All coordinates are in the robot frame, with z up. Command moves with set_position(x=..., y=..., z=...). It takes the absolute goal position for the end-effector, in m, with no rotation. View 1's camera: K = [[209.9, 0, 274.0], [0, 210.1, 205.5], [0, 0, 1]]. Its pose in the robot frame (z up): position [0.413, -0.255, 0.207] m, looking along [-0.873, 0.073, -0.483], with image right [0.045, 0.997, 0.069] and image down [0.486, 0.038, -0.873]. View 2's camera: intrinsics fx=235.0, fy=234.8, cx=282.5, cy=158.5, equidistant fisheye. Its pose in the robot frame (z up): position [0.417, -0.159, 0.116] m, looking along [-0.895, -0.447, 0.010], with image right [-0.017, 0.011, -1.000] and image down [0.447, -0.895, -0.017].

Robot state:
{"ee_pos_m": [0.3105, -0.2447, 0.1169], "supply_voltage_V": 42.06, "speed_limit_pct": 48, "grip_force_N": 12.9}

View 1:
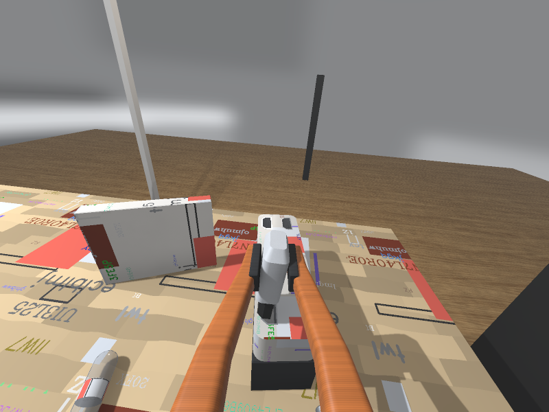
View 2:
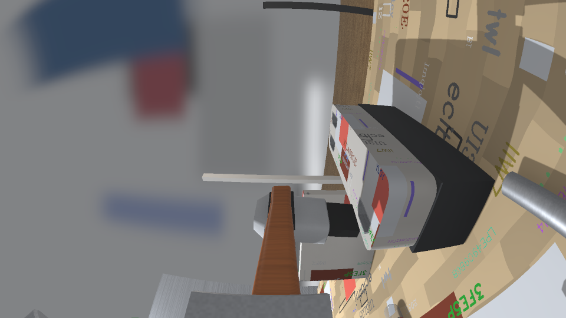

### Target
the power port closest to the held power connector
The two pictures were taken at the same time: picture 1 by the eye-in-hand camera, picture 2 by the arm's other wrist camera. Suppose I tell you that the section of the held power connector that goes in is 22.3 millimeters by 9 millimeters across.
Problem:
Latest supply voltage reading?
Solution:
42.06 V
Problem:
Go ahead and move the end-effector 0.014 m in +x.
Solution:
set_position(x=0.3245, y=-0.2447, z=0.1169)
